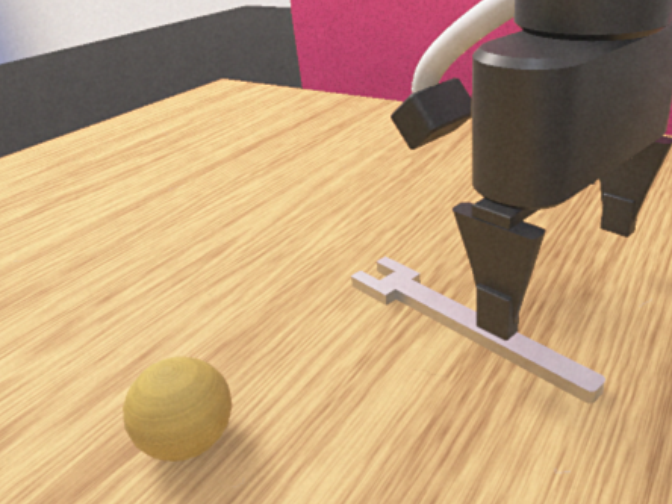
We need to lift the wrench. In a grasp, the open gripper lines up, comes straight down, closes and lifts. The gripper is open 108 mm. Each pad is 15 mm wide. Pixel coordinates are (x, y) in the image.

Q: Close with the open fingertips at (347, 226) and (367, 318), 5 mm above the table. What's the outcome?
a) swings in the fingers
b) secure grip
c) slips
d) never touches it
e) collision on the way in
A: c
